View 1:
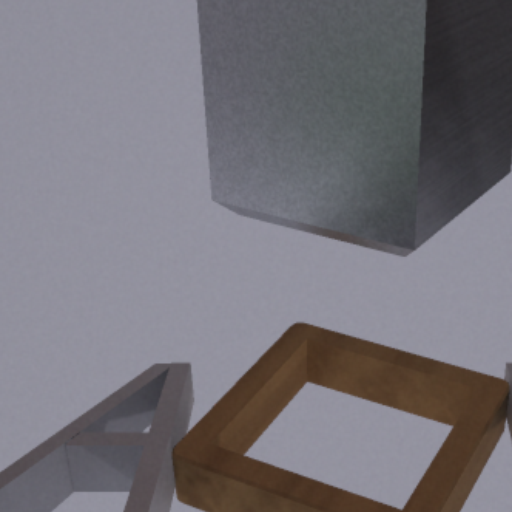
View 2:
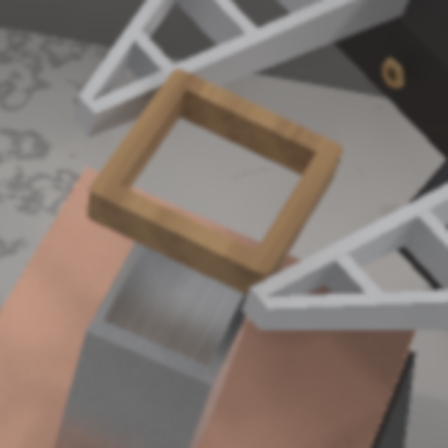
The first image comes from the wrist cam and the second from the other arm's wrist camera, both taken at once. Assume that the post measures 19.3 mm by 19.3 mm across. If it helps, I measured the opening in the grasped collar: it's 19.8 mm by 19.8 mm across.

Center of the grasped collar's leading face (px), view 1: x=349, y=414
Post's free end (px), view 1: x=366, y=202
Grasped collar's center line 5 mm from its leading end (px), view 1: x=348, y=453
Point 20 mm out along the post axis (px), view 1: x=362, y=390
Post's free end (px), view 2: x=176, y=303
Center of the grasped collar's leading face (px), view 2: x=213, y=195
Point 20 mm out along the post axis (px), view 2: x=205, y=215
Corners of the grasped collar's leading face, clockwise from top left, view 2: x=170, y=94, x=337, y=174, x=259, y=303, x=82, y=217
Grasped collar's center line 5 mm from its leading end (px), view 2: x=218, y=172
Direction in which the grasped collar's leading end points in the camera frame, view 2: [-0.21, 0.56, 0.81]
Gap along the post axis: 2.15 cm
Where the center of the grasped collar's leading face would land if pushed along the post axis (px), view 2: x=181, y=291
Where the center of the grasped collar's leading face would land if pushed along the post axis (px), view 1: x=350, y=212

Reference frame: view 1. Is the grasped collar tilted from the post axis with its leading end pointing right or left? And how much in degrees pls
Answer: Right, 1°

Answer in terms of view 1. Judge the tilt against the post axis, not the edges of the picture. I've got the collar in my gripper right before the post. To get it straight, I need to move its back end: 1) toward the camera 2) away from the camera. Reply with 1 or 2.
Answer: 1

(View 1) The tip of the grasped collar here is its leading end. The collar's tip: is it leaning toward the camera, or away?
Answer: toward

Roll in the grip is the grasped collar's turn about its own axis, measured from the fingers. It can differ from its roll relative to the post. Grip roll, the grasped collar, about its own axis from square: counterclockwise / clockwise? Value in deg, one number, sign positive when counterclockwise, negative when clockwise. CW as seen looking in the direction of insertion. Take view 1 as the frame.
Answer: 26

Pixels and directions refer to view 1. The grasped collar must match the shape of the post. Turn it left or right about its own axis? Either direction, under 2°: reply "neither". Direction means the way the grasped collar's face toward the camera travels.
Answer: Left

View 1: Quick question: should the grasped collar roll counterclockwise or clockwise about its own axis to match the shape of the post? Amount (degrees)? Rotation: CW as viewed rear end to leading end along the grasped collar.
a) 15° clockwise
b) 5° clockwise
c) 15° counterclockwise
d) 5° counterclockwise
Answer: d

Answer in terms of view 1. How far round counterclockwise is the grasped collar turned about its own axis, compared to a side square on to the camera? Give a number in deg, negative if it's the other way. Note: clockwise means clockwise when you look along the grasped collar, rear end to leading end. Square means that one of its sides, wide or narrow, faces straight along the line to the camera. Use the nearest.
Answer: 25

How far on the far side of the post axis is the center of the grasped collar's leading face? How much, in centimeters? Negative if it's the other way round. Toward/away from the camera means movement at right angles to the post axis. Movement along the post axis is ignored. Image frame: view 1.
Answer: -0.21

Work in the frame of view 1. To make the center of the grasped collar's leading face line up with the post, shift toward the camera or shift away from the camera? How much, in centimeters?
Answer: Away, 0.21 cm

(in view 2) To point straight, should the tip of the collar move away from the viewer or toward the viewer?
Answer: toward

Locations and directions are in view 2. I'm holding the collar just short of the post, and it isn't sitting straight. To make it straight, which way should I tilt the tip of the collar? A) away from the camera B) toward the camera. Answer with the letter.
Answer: B
